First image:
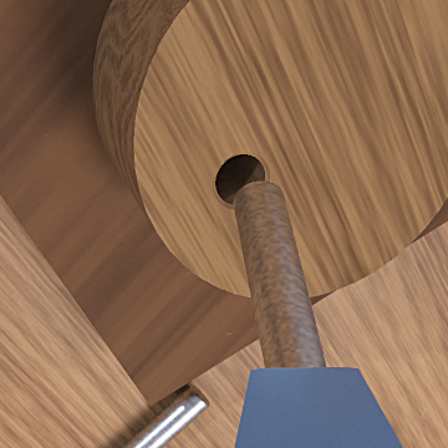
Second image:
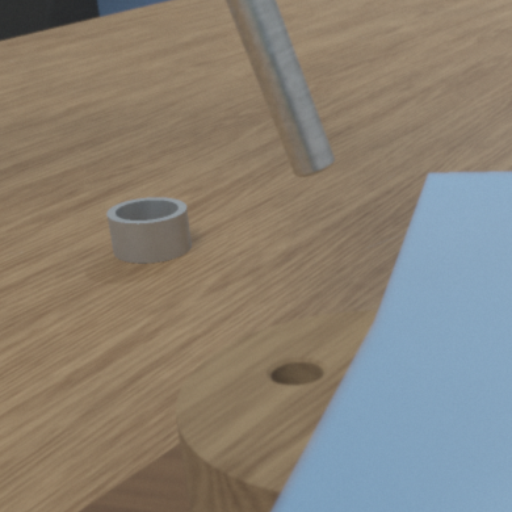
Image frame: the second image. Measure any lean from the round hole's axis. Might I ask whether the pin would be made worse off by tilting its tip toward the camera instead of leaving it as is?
Yes
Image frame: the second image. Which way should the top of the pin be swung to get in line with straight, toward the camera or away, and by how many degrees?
Toward the camera, 4°
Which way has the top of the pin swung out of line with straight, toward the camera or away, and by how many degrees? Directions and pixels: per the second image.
Away from the camera, 4°
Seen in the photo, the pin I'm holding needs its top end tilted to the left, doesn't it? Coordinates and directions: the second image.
No
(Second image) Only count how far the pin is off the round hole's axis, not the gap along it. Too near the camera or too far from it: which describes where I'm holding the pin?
Too far from it.
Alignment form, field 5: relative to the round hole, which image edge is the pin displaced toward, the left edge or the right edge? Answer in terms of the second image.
Right edge
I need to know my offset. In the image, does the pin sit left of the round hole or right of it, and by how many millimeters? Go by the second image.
Right of it, 6.8 mm
